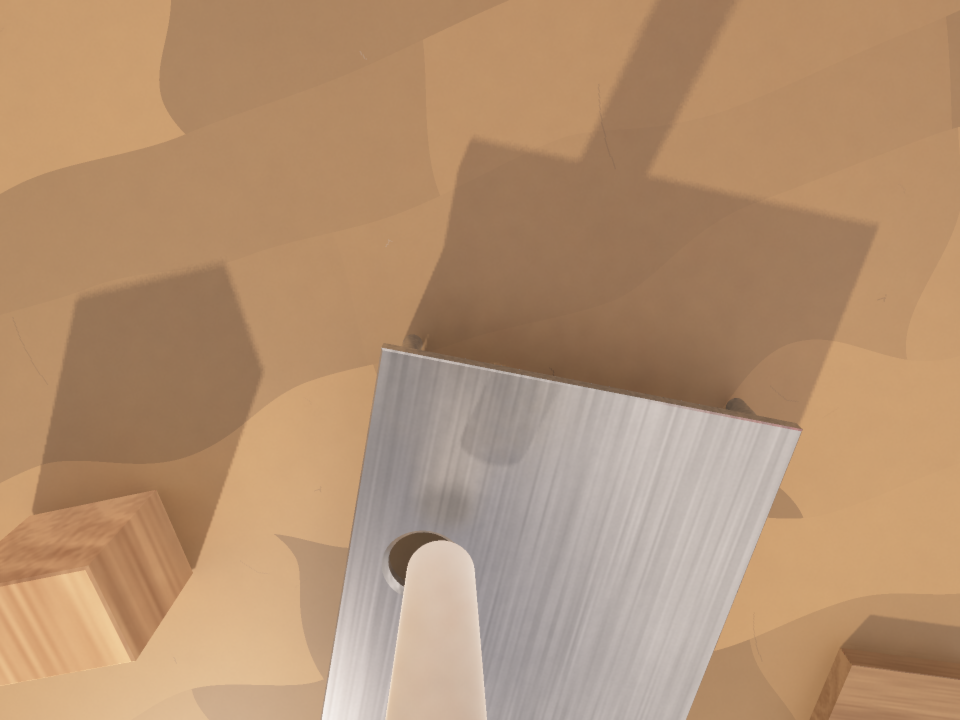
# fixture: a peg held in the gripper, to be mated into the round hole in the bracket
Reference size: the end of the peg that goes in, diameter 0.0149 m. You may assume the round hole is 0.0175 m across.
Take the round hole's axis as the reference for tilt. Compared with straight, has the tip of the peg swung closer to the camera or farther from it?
farther
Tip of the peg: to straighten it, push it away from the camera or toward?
Toward
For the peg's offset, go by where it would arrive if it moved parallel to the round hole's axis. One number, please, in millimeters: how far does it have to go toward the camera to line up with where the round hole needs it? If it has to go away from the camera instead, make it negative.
-9 mm
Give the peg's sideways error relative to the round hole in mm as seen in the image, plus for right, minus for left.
+4 mm
